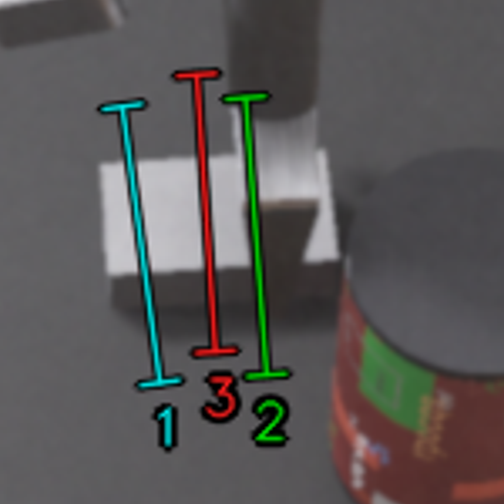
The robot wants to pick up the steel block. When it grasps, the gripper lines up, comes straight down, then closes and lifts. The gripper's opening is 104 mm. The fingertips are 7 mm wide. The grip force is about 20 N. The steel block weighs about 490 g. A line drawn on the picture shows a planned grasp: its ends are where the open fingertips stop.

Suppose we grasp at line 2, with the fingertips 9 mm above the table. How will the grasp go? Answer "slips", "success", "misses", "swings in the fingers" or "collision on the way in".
success
